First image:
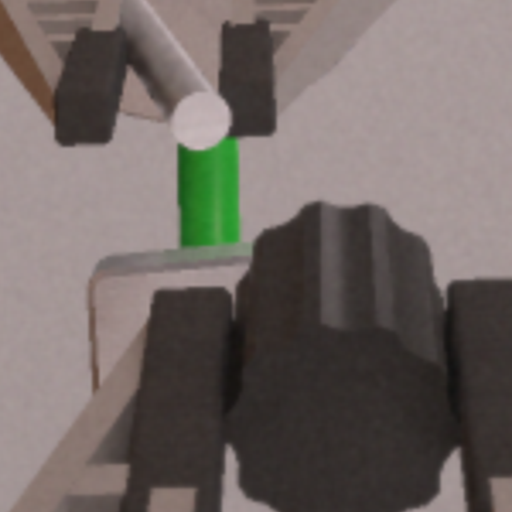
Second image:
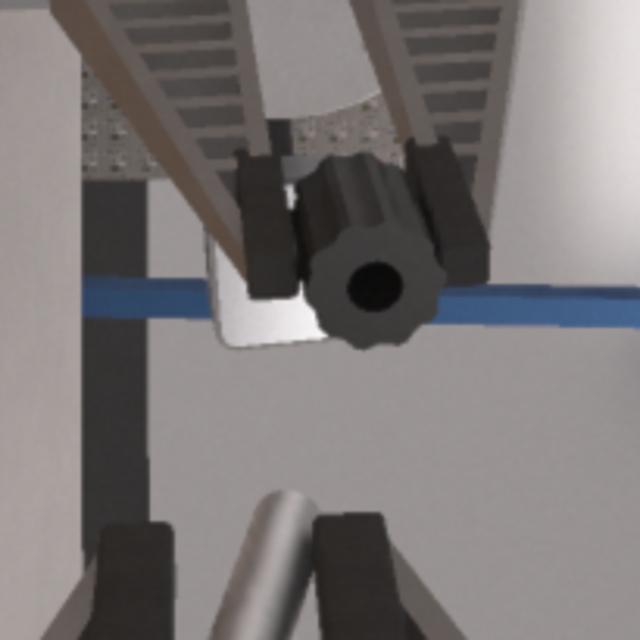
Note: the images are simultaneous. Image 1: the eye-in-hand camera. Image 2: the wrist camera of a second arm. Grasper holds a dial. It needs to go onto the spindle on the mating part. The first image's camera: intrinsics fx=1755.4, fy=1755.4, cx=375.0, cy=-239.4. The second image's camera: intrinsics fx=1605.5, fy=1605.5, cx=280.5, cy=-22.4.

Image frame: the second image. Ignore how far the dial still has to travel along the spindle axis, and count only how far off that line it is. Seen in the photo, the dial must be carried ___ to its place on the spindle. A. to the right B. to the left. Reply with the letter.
B
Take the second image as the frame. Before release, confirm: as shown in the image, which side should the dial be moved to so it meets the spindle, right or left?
Left
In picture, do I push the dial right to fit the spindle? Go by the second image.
No
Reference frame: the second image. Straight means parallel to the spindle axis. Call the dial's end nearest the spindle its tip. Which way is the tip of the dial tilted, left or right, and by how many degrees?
Right, 16.4 degrees
